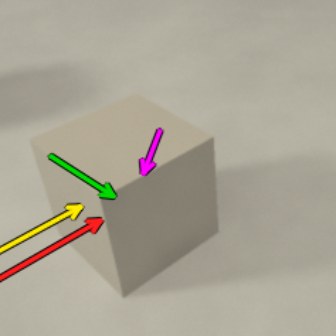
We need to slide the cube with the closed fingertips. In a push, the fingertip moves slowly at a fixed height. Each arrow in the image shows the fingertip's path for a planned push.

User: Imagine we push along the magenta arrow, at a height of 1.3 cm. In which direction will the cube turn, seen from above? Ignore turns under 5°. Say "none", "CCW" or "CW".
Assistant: none
